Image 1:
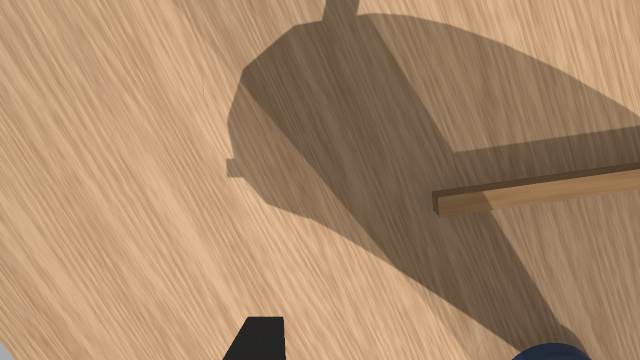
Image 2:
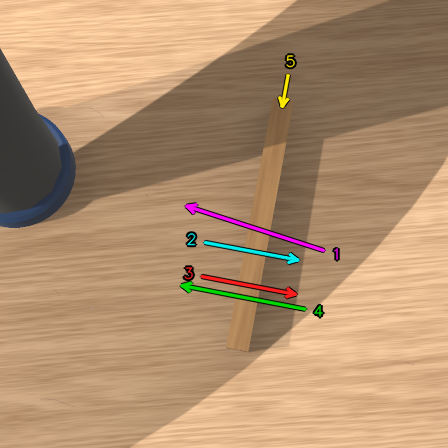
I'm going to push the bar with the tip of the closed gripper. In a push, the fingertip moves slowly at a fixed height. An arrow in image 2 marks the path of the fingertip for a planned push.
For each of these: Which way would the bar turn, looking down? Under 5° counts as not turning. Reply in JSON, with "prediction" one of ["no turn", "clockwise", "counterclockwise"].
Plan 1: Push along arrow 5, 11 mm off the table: {"prediction": "no turn"}
